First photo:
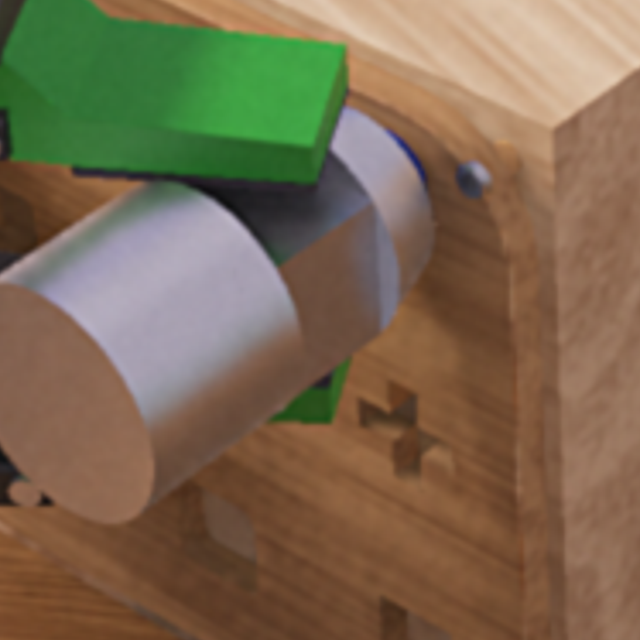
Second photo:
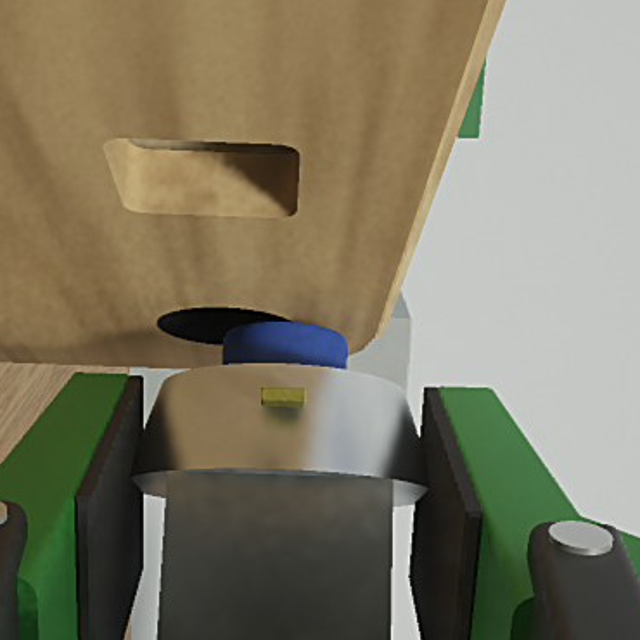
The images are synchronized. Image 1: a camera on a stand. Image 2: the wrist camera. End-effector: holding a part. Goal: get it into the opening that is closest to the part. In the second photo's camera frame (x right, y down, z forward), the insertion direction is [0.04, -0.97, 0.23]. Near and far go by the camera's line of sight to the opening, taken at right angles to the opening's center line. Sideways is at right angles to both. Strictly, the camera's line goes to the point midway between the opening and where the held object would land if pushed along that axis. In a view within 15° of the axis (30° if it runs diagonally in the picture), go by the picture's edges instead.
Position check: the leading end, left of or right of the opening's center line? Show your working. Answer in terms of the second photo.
Leading end at (285, 338), opening at (227, 327)
Gap along the axis ≈ 0.7 mm
Pushed straight in, it lands at (285, 331)
Its miss has a component of 58.1 px right
Scale that way ≈ 8.88 px/mm
Offset = 58.1 / 8.88 = 6.5 mm
Answer: Right
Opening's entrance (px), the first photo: (391, 203)
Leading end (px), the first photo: (390, 169)
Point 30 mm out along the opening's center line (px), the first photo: (242, 308)
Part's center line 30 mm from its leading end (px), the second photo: (275, 609)
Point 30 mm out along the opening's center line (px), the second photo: (214, 599)
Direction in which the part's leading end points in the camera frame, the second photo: [0.04, -0.97, 0.23]
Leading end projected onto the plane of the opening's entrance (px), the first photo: (394, 167)
